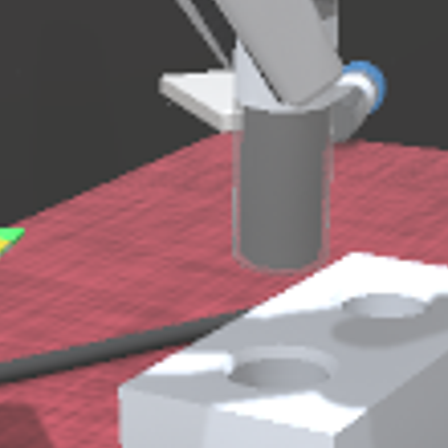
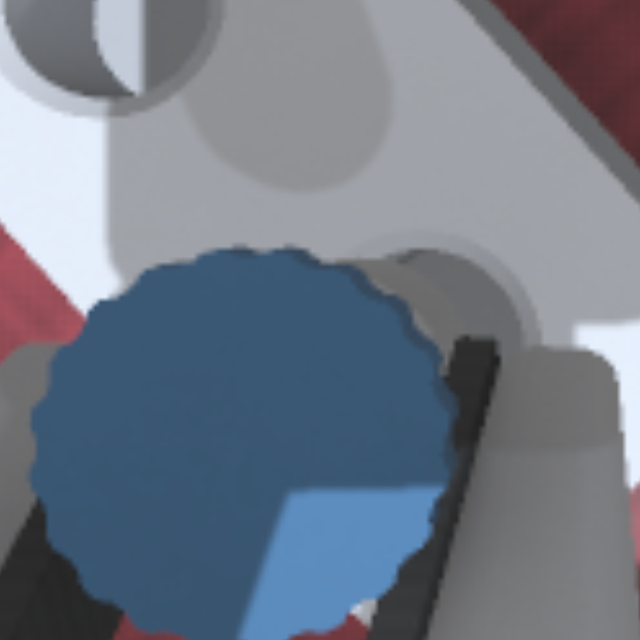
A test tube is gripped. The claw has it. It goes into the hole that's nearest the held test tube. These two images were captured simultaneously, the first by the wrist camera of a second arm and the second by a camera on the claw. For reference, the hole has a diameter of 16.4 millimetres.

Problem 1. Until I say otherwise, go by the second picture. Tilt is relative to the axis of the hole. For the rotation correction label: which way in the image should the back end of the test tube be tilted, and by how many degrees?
Left, 5°
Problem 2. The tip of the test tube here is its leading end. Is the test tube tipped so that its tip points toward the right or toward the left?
Its tip points toward the left.
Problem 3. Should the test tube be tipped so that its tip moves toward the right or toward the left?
Its tip should move toward the right.
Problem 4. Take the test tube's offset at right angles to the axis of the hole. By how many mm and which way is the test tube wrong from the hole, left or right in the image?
1 mm left
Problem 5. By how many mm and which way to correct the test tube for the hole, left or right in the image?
1 mm right
